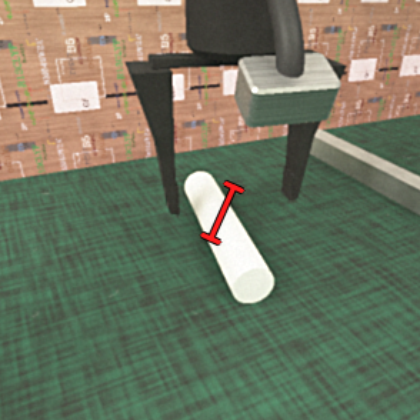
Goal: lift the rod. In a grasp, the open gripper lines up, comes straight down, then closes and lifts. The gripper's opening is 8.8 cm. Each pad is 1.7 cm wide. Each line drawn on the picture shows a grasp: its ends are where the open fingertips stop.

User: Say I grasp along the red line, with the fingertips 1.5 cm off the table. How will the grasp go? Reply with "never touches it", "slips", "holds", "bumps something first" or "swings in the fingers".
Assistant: bumps something first
